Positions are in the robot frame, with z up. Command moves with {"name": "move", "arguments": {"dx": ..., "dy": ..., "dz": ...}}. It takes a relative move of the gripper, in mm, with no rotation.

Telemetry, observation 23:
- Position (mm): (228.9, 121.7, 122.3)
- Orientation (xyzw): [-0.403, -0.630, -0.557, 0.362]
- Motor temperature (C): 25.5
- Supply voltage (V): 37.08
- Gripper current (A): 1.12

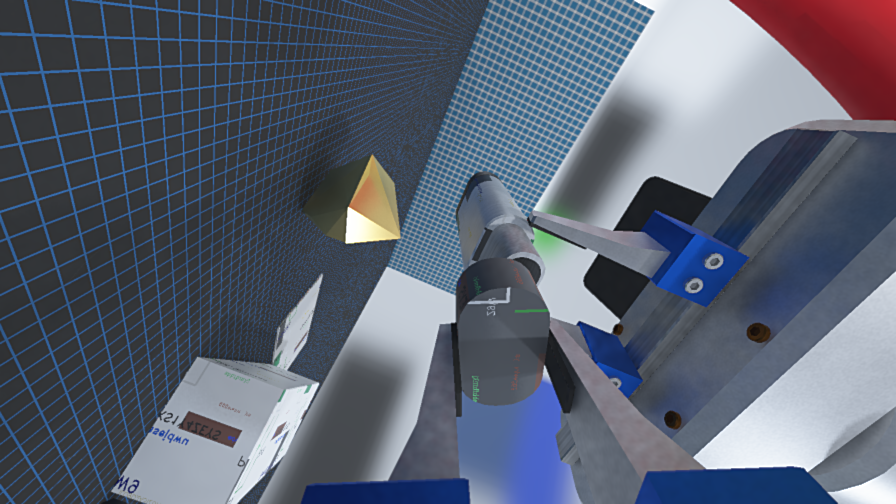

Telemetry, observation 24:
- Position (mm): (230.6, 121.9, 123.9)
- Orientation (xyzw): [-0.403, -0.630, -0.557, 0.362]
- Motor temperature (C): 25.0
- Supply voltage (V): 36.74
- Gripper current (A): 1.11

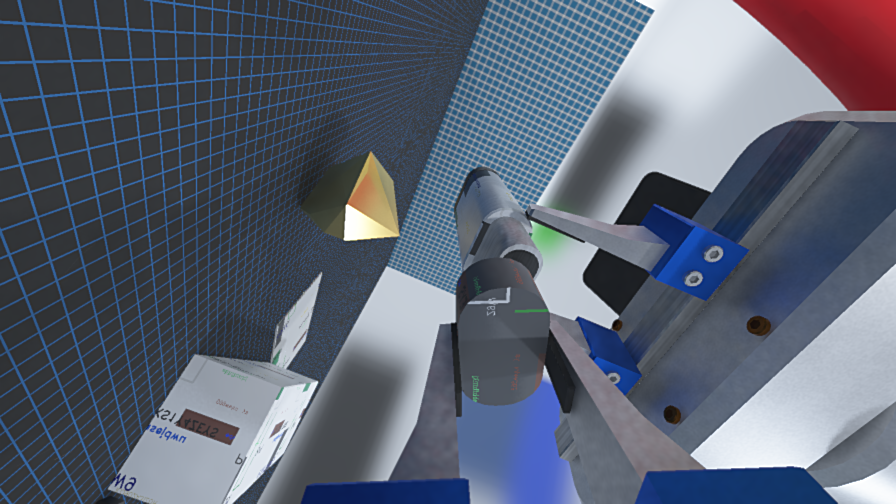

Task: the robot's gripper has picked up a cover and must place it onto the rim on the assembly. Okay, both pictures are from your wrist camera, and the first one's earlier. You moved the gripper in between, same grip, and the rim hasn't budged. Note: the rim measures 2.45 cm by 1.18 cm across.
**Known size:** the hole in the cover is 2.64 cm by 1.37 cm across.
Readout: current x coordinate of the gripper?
230.6
